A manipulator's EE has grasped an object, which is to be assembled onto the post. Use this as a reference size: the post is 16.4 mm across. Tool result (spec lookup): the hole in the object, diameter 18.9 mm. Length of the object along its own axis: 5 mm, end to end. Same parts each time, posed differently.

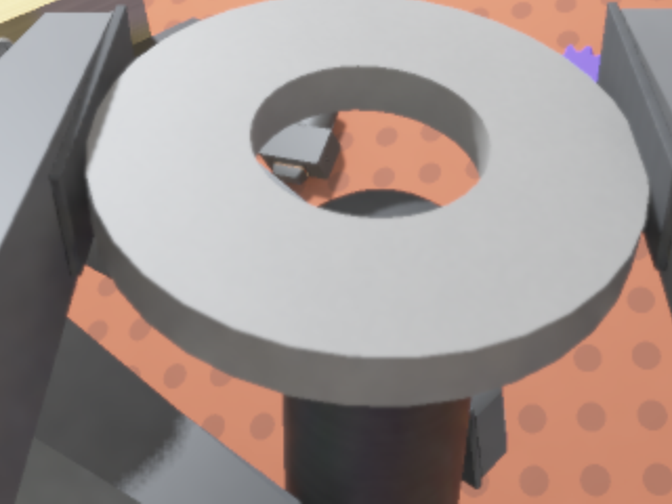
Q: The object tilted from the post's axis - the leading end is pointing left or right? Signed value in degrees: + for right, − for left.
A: -3
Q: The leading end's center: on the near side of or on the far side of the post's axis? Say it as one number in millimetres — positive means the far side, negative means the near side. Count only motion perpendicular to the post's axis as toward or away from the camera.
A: 4
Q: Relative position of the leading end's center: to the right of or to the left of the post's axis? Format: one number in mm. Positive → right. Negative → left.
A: -2
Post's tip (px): (383, 241)

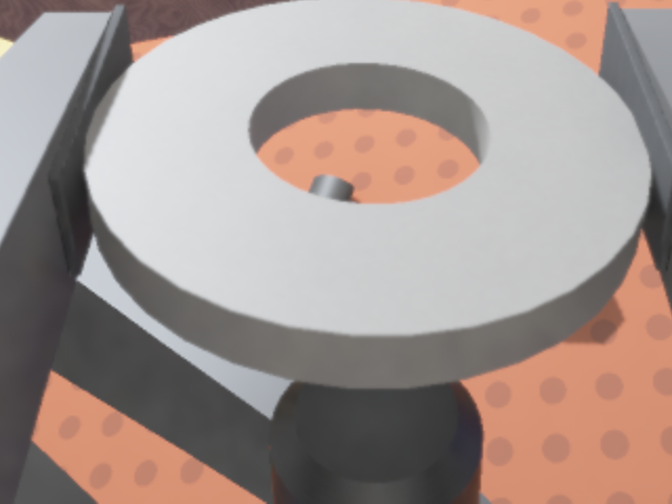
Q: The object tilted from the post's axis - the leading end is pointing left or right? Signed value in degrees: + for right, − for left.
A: -3
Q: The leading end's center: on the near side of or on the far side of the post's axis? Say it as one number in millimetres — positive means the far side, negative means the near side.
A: 12
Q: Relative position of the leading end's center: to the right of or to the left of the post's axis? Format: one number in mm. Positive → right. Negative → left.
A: -1
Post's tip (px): (376, 411)

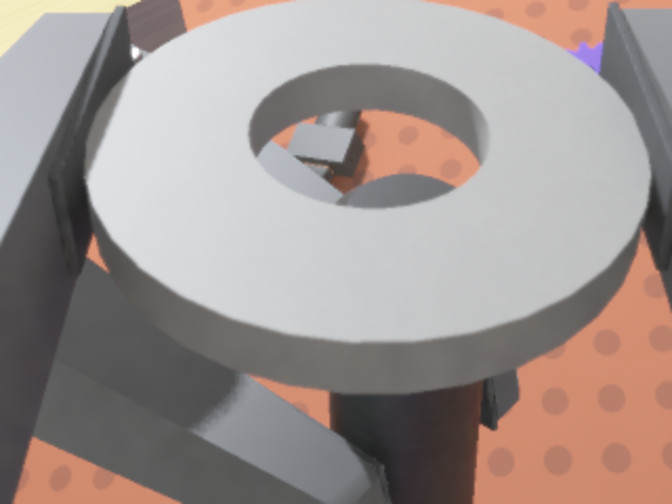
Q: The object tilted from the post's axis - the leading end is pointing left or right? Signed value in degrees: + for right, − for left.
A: -2
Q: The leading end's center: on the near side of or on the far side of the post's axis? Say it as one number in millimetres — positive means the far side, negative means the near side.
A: -9
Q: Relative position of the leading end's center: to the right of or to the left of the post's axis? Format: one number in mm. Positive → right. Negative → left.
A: -4
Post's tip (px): (408, 216)

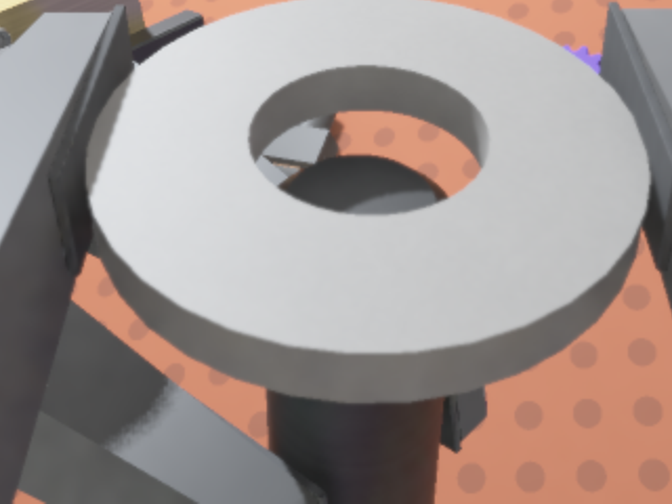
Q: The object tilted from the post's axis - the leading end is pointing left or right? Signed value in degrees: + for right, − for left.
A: 0
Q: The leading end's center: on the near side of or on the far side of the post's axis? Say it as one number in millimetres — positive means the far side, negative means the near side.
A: 1
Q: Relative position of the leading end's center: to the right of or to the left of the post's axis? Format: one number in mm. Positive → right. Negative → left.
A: 1
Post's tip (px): (359, 202)

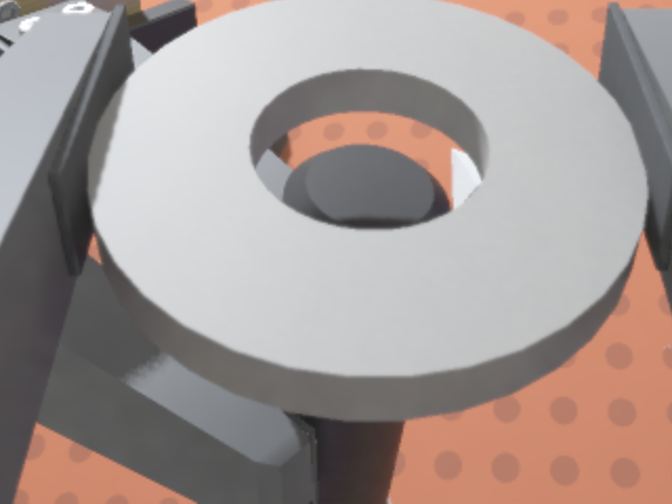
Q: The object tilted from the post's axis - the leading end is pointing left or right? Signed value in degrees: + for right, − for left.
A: 5
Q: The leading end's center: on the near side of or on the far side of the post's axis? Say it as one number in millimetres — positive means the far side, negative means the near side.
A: -12
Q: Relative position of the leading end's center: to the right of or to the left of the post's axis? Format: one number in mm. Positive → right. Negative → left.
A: 0
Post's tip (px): (370, 185)

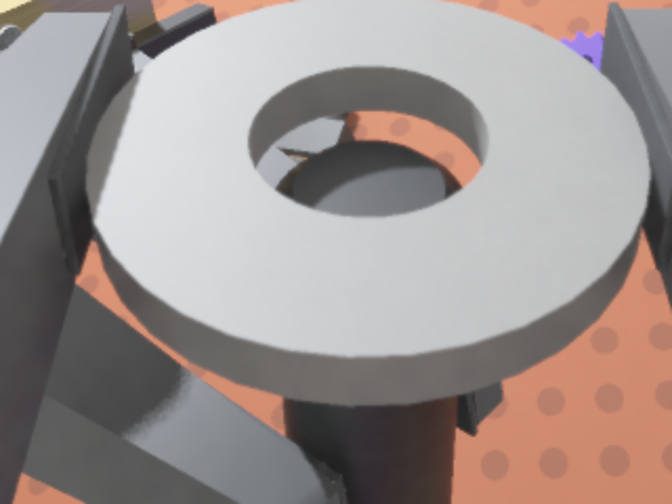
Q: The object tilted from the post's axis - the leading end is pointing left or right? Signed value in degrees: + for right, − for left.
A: 0
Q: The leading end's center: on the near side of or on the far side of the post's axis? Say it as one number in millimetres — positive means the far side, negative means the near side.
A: 0
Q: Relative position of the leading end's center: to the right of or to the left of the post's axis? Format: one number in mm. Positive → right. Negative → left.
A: 0
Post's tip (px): (368, 187)
